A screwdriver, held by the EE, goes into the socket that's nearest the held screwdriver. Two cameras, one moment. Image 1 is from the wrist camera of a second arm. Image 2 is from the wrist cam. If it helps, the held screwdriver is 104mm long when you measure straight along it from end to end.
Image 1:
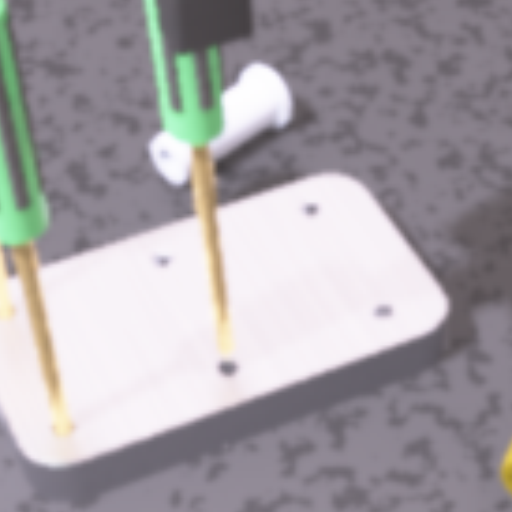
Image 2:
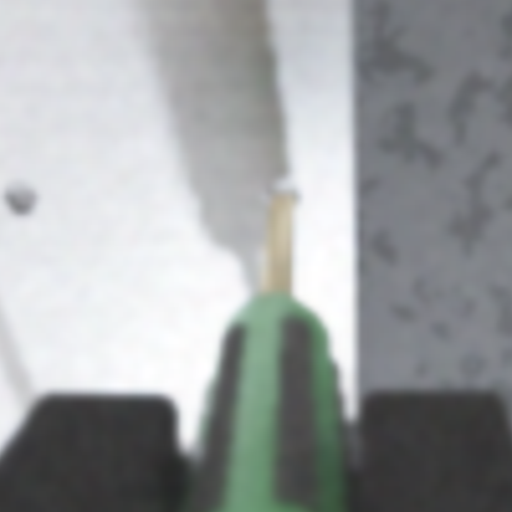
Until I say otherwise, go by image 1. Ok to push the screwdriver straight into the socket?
Yes. It's lined up and straight, so slide it straight in.
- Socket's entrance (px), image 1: (228, 367)
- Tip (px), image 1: (226, 349)
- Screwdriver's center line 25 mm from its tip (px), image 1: (214, 259)
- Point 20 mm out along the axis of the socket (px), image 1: (220, 295)
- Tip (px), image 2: (283, 205)
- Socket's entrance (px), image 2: (284, 198)
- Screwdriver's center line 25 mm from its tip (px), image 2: (280, 255)
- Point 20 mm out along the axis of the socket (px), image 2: (279, 230)
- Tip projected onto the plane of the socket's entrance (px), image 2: (284, 198)
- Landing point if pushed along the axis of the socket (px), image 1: (228, 367)

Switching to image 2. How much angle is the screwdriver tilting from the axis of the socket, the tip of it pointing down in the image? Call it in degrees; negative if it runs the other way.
-1

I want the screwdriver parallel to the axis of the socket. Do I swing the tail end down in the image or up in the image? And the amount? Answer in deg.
1° up
